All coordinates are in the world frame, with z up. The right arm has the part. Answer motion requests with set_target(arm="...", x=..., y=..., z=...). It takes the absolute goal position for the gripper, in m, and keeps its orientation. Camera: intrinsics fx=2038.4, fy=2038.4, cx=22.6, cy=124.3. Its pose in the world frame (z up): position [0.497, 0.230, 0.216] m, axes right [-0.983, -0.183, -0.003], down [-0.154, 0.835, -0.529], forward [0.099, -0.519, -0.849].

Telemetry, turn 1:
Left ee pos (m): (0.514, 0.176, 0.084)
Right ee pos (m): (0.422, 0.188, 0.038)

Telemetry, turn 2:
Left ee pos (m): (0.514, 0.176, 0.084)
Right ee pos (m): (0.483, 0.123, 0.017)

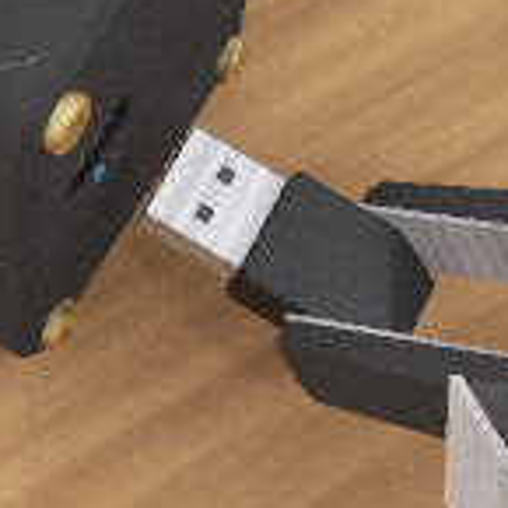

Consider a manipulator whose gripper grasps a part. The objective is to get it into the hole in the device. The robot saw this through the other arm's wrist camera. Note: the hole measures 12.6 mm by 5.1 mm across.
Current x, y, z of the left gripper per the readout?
(0.514, 0.176, 0.084)
